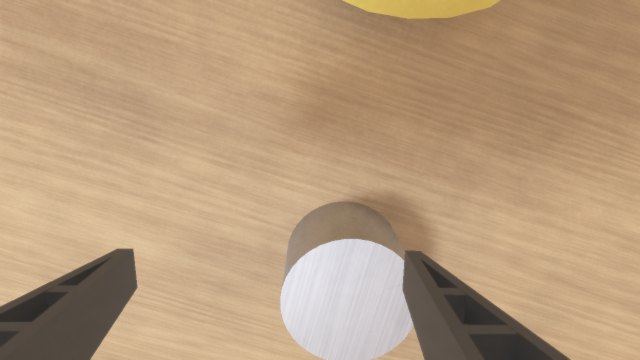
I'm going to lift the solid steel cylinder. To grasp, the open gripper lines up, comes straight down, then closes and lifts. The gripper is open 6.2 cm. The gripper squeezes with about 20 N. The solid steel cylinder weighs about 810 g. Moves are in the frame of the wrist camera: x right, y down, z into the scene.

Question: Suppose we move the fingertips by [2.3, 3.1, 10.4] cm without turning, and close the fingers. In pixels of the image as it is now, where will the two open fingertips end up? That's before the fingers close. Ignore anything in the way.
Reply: [278, 289] and [411, 290]

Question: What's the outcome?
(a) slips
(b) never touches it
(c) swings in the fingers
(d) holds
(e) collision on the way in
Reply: d
